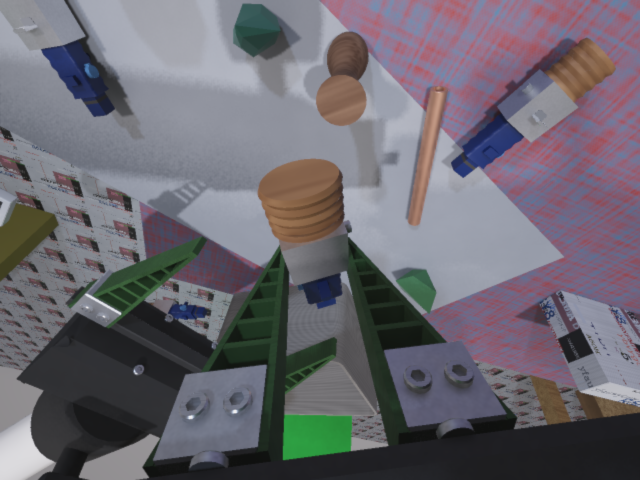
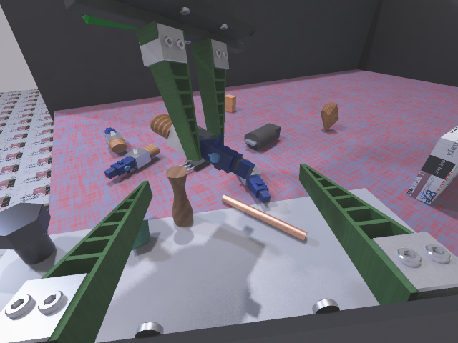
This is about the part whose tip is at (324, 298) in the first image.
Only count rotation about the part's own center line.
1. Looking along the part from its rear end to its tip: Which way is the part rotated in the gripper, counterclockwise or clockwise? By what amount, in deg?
counterclockwise, 10°
